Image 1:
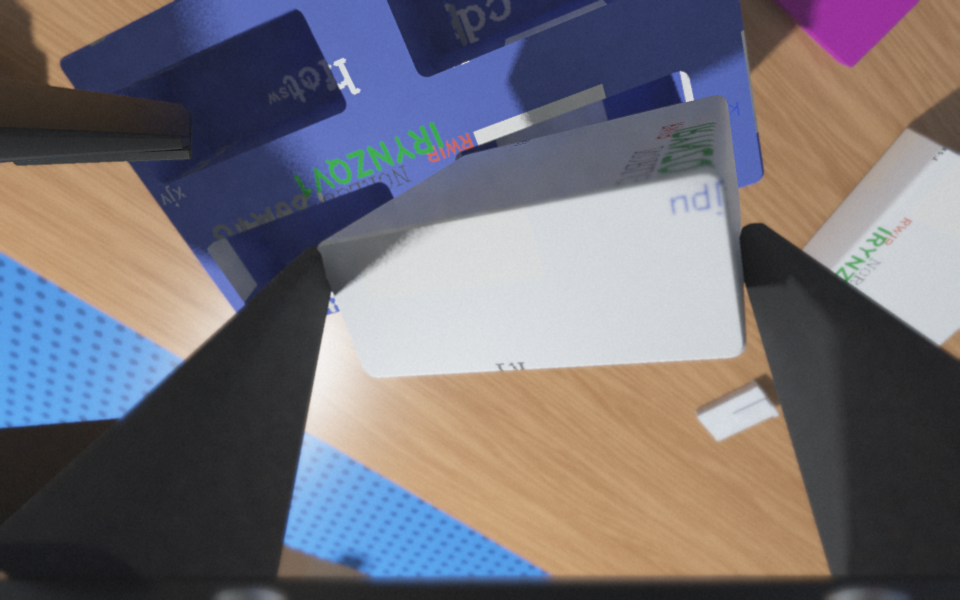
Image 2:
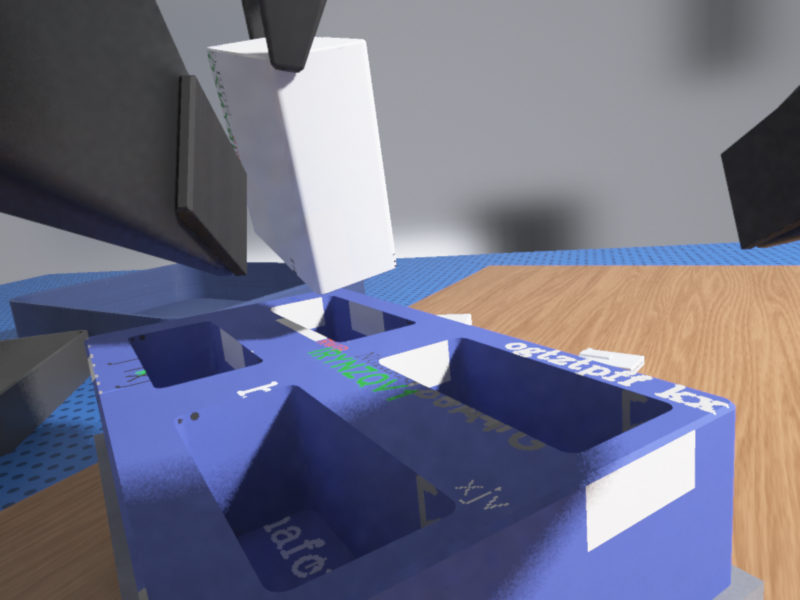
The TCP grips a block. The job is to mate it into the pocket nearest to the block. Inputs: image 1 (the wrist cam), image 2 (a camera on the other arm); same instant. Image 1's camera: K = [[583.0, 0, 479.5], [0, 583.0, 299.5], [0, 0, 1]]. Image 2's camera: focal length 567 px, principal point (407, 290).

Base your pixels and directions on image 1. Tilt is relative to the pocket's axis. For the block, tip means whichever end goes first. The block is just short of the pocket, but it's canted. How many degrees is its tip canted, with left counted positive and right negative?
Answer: -14.6°

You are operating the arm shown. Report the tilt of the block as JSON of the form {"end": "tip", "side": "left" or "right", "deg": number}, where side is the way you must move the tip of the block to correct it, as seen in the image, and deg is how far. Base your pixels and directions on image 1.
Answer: {"end": "tip", "side": "left", "deg": 14.6}

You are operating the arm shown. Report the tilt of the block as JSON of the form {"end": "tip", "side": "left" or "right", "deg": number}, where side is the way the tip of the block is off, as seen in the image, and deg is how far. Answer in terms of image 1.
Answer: {"end": "tip", "side": "right", "deg": 14.6}

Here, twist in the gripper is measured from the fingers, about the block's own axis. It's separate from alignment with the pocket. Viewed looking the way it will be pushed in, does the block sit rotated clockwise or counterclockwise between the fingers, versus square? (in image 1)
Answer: counterclockwise

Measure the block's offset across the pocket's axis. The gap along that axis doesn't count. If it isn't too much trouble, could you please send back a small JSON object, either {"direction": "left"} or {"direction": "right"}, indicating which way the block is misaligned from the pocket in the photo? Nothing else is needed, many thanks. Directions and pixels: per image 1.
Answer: {"direction": "right"}

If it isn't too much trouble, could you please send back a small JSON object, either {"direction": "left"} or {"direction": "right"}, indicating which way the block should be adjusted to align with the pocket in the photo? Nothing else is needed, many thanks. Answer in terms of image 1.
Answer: {"direction": "left"}

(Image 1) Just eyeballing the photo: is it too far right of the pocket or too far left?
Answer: It's too far right.

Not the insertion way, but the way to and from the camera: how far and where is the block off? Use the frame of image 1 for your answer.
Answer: 1.9 mm too close to the camera

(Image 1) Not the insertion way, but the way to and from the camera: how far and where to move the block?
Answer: 1.9 mm farther from the camera

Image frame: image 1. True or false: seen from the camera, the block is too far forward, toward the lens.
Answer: True

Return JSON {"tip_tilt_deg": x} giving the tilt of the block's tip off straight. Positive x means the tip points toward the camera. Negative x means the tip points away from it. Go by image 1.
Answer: {"tip_tilt_deg": -9.6}

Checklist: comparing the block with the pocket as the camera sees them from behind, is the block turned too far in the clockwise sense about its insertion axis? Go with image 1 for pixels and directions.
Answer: Yes

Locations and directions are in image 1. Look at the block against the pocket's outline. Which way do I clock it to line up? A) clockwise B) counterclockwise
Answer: B
